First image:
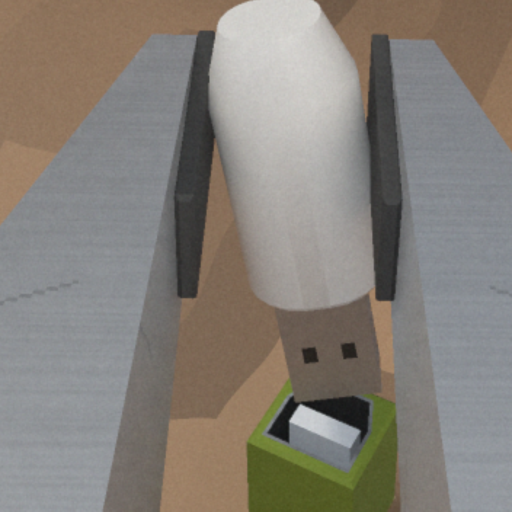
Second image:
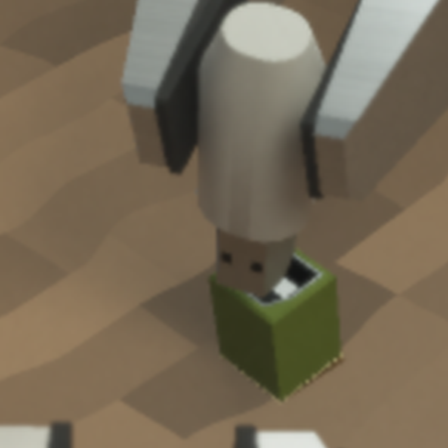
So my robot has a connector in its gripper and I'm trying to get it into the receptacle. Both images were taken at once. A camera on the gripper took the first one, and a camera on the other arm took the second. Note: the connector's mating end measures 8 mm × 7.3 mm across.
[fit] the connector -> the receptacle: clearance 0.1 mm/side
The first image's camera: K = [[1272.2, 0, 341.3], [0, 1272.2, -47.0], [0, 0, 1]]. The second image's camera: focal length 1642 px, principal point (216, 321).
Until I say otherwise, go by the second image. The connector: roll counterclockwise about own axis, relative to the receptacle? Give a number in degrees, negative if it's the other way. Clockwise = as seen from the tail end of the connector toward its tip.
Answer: +27
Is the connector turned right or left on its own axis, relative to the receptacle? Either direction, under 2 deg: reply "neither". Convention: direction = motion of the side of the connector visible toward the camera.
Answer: right
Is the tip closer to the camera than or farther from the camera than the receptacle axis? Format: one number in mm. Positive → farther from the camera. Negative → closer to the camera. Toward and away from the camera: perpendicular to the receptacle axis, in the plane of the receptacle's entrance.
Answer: -2.0
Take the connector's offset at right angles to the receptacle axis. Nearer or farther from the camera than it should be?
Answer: nearer
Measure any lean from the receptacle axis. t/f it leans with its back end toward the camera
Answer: true
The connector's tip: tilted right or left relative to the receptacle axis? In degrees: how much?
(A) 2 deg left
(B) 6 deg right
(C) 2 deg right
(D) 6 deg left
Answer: D
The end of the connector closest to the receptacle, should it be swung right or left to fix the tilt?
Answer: It should be swung right.
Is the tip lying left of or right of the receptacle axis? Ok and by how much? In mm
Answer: 2.3 mm left
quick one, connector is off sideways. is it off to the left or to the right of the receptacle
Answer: to the left
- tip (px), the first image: (338, 369)
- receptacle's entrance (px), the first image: (324, 420)
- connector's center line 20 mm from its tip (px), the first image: (304, 199)
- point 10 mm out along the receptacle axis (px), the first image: (326, 346)
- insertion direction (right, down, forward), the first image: [-0.02, 0.85, 0.53]
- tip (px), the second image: (250, 267)
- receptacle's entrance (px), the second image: (271, 274)
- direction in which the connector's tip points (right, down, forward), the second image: [-0.02, 0.56, 0.83]
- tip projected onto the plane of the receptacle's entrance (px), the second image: (253, 289)
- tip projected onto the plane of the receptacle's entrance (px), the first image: (337, 396)
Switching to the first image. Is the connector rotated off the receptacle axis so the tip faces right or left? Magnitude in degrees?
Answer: 10 deg right
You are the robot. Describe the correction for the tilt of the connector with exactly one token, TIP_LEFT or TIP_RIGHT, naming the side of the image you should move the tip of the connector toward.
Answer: TIP_LEFT
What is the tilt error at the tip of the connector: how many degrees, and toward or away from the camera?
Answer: 5° toward the camera
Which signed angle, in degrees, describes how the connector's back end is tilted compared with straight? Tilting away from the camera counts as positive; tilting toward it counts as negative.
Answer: +5°
